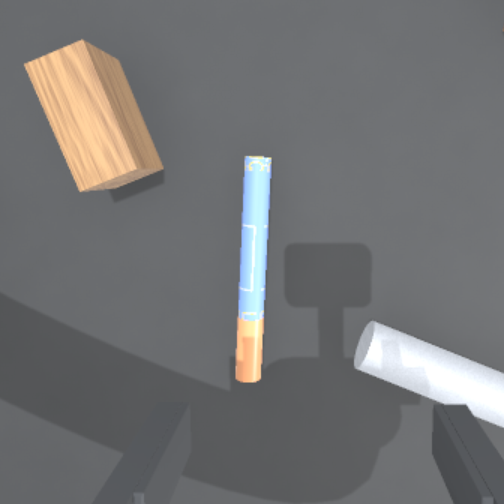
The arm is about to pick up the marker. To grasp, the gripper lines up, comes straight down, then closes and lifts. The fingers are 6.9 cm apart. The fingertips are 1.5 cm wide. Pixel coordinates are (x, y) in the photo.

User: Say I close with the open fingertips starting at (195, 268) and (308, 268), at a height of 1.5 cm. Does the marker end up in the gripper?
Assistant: No
